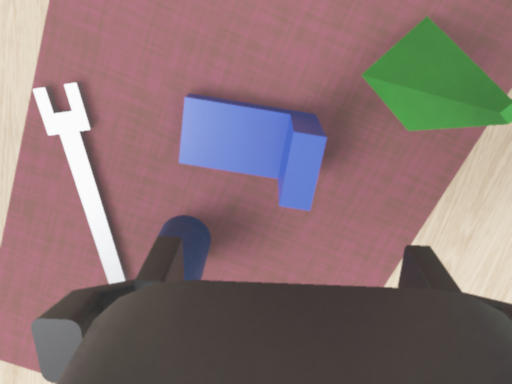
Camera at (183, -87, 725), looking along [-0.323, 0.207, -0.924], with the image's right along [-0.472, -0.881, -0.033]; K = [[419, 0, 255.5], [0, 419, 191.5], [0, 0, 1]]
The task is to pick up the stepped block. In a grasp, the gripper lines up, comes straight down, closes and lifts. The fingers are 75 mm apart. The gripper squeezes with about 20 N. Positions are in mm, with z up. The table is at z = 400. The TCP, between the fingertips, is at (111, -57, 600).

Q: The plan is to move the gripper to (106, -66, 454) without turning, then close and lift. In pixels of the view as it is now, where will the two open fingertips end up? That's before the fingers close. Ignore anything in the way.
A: (241, 143) and (354, 147)

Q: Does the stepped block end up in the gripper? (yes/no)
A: yes

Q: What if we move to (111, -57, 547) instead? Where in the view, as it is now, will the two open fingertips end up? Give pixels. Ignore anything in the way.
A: (205, 198) and (367, 203)

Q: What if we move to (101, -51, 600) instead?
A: (183, 284) and (394, 292)

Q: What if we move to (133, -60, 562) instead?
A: (179, 163) and (361, 169)

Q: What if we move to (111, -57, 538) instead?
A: (208, 191) and (363, 196)

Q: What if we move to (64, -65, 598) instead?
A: (266, 339) and (463, 348)

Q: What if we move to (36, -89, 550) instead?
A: (336, 295) and (488, 300)
